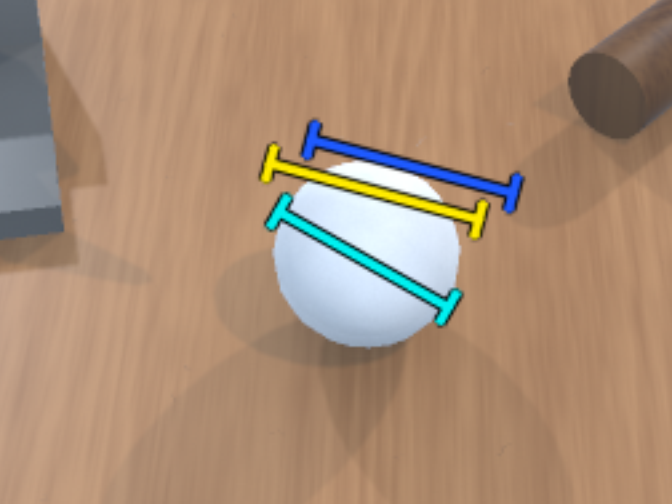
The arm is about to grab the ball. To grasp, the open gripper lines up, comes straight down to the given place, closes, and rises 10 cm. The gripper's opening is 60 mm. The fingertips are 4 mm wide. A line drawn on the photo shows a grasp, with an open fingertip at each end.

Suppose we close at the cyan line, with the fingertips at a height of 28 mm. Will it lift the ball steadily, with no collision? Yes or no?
Yes
